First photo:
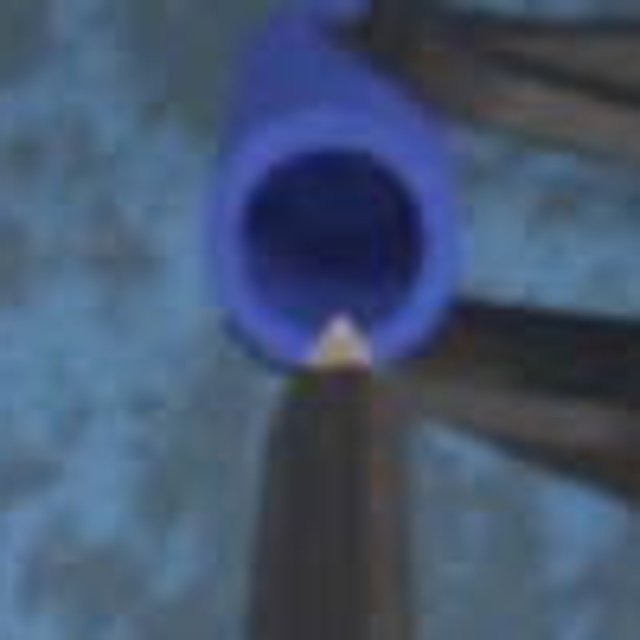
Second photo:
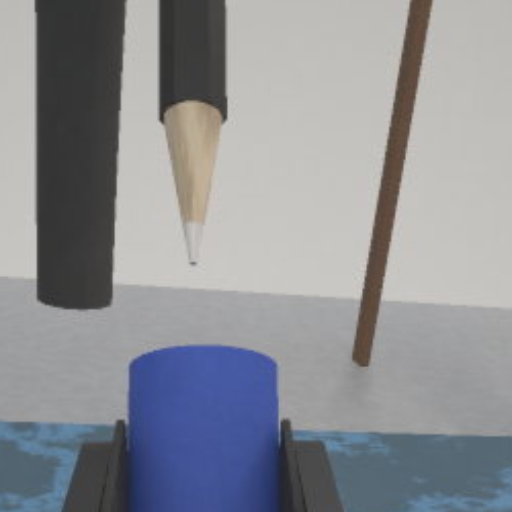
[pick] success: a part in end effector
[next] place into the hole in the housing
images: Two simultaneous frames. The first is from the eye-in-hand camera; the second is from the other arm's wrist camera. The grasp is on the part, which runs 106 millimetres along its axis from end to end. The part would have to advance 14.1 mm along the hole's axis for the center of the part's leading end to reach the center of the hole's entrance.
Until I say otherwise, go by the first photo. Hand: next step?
It's lined up and straight, so slide it straight in.
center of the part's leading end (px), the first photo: [340, 325]
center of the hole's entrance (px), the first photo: [332, 244]
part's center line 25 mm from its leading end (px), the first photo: [336, 448]
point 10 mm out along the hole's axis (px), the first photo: [330, 284]
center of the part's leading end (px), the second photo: [193, 263]
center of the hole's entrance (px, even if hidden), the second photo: [203, 369]
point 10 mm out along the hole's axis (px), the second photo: [202, 297]
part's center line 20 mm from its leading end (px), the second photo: [192, 125]
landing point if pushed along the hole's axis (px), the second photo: [193, 366]
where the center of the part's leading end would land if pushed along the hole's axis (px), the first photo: [342, 267]

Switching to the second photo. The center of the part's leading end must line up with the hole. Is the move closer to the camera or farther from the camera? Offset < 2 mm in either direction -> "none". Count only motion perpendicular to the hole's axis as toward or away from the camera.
none
